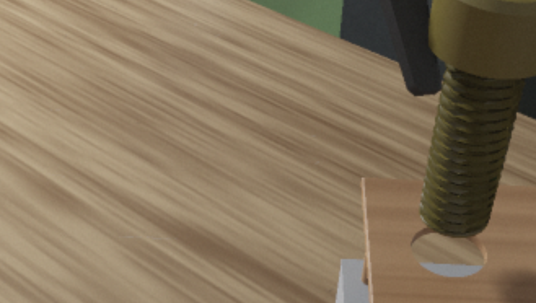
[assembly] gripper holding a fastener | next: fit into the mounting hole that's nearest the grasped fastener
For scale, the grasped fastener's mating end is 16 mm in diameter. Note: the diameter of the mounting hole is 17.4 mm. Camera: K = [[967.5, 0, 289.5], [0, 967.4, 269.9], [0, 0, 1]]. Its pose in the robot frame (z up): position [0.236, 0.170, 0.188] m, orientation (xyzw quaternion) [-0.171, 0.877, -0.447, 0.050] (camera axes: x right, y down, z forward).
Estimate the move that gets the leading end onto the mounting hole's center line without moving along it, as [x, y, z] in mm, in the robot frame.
[-0.8, 0.0, 0.0]
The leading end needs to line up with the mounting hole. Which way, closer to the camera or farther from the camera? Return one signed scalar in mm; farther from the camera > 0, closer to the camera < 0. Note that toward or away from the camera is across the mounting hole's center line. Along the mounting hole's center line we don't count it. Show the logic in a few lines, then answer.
Leading end at (453, 216), mounting hole at (448, 250)
Gap along the axis ≈ 10.0 mm
Pushed straight in, it lands at (445, 249)
Its miss has a component of 0.1 px farther from the camera
Scale that way ≈ 2.92 px/mm
Offset = 0.1 / 2.92 = 0.0 mm
Final answer: 0.0
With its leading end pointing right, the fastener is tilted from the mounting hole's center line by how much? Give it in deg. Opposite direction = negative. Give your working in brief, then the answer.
Leading end at (453, 216)
30 mm back along its center line: (479, 100)
If it were straight, that would be at (481, 102)
The difference has a component of 2.3 px left
At about 5.09 px/mm, that's 2.3 / 5.09 = 0.5 mm
Its back end leans asin(0.5 / 30) = 1° that way, so its leading end points right
Final answer: 1
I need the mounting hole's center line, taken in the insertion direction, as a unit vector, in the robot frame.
[0.05, -0.13, -0.99]
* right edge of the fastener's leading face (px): (486, 223)
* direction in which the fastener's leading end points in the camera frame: [-0.05, 0.73, 0.68]
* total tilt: 1 degree
